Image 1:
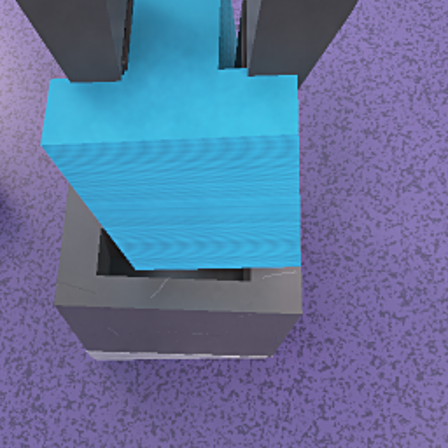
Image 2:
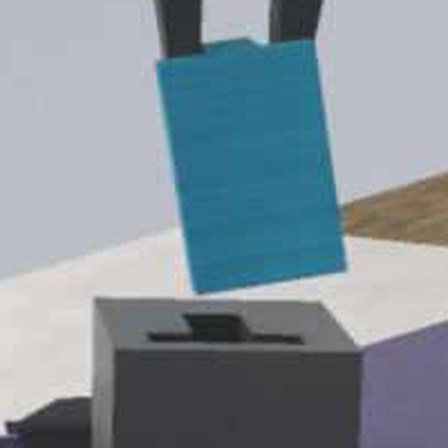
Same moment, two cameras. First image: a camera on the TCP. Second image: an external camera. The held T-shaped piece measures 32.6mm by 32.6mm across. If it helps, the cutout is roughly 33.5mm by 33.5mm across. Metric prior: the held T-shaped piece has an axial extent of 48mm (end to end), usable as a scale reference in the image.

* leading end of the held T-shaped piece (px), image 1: (219, 194)
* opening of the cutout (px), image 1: (177, 208)
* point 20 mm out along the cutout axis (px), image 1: (177, 166)
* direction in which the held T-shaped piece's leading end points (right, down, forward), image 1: [0.11, 0.35, 0.93]
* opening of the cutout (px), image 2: (219, 328)
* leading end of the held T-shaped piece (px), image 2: (262, 271)
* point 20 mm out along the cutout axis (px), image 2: (221, 237)
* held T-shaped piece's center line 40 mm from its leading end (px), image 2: (233, 86)
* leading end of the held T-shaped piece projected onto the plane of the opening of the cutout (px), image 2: (260, 330)
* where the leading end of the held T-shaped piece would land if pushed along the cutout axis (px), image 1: (216, 219)
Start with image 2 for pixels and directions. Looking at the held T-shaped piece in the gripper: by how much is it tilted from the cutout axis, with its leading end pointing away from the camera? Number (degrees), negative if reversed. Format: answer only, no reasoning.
1
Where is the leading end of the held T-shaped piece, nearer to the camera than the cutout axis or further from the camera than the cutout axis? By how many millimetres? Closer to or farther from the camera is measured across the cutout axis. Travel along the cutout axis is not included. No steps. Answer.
nearer, 1.2 mm
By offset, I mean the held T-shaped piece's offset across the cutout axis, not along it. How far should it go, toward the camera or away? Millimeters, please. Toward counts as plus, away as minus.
-1.2 mm
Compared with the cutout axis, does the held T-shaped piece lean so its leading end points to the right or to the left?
right
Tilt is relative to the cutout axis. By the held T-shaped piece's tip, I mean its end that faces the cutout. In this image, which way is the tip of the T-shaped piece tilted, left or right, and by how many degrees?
Right, 10 degrees
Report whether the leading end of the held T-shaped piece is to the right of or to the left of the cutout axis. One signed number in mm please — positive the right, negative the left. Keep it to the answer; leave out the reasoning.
8.9
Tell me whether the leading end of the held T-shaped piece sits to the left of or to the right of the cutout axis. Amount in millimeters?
right, 8.9 mm
